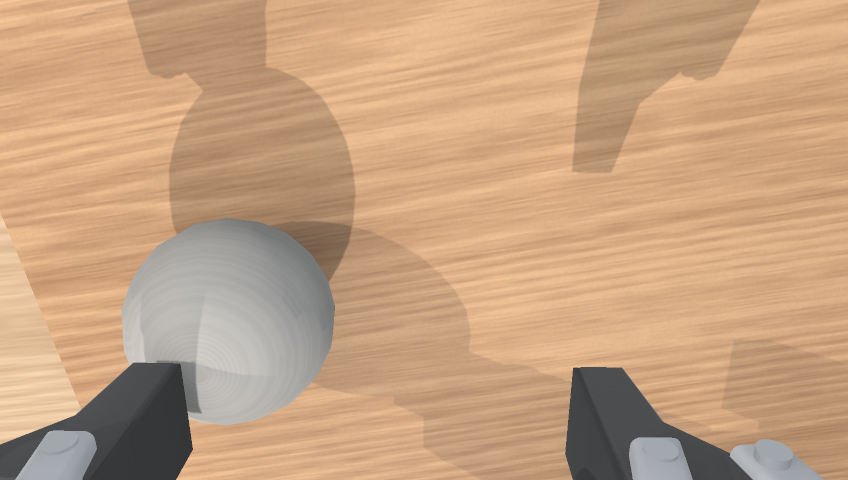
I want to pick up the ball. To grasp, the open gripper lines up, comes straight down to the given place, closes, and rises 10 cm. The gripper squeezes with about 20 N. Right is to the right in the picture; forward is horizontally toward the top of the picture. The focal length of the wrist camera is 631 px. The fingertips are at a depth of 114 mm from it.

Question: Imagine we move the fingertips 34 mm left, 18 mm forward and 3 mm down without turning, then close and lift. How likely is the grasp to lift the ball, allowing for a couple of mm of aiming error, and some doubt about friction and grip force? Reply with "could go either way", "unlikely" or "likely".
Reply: unlikely
